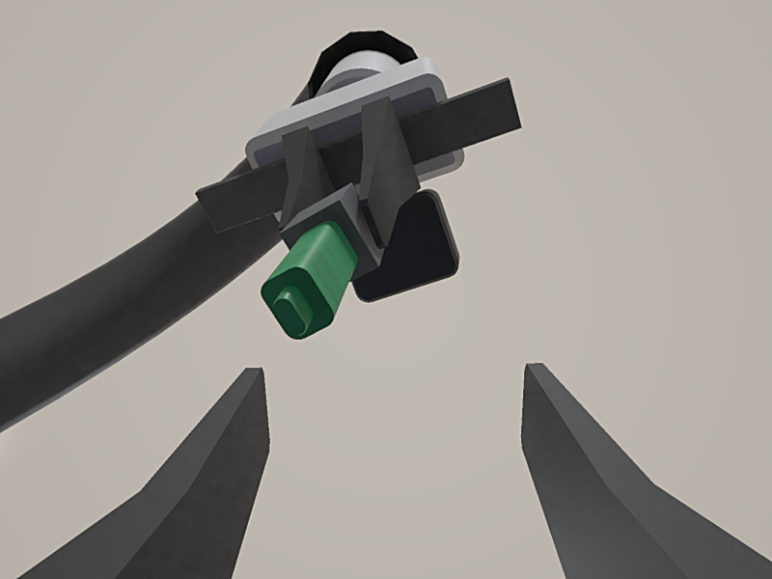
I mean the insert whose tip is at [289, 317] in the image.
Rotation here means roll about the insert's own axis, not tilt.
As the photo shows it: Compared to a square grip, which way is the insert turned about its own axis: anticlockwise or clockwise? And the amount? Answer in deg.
anticlockwise, 10°
